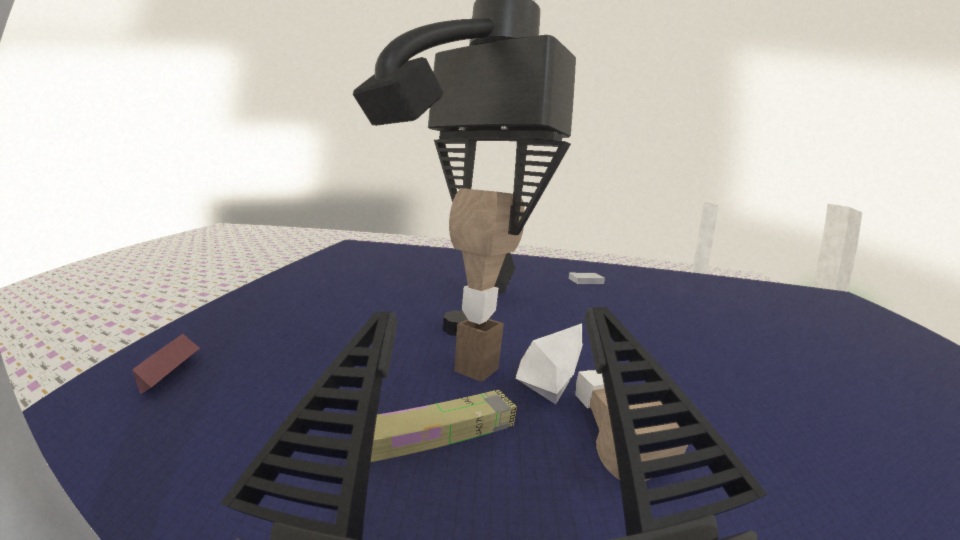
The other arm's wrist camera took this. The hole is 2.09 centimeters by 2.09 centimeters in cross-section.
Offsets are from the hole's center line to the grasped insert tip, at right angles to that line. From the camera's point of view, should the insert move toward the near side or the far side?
Toward the far side.

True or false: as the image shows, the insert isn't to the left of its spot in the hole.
False

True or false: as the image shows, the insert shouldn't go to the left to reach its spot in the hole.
True

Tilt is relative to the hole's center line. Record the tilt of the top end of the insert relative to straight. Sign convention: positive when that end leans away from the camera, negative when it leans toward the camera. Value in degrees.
2.0°
